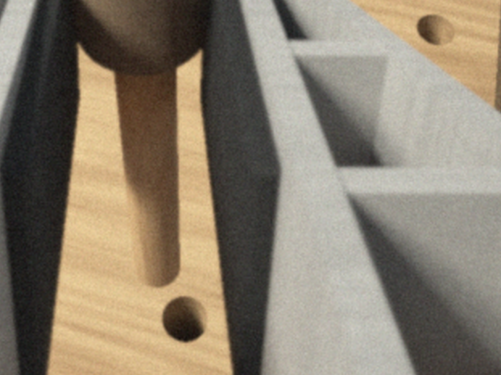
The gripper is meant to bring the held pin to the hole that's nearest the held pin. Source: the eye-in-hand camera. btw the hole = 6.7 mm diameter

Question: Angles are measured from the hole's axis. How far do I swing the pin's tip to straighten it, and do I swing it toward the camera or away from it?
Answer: 8°, away from the camera

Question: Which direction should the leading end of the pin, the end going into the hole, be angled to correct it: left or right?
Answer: left

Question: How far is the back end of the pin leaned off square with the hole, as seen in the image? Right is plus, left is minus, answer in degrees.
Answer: -4°

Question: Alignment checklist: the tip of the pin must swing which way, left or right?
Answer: left

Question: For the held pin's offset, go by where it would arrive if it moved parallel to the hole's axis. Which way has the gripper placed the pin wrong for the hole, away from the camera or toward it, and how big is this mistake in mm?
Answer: Away from the camera, 1 mm.

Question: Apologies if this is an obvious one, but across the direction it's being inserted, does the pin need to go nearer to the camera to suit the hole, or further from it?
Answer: nearer

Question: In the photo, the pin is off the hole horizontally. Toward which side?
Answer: The left side

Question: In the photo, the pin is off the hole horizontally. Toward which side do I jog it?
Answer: The right side
